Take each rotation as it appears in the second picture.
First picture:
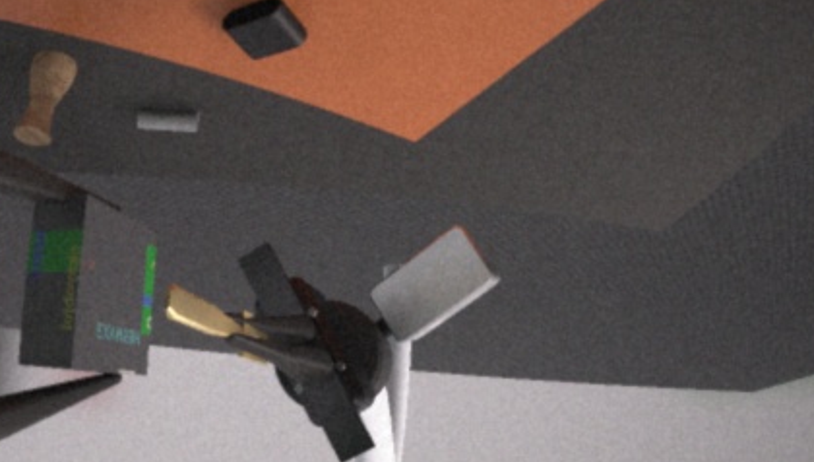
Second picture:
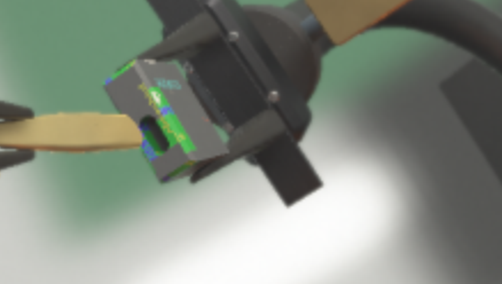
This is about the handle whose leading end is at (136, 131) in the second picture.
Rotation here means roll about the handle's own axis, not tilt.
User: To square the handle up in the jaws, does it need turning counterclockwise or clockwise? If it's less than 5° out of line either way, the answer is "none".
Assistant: clockwise
